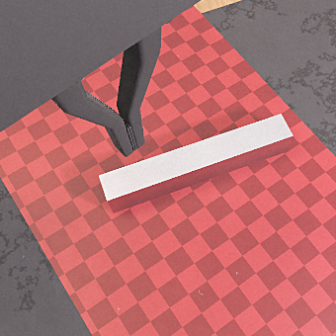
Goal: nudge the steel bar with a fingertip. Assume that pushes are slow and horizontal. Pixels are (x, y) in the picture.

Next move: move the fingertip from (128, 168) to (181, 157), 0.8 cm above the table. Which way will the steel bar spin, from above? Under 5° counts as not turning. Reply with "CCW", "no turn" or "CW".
no turn
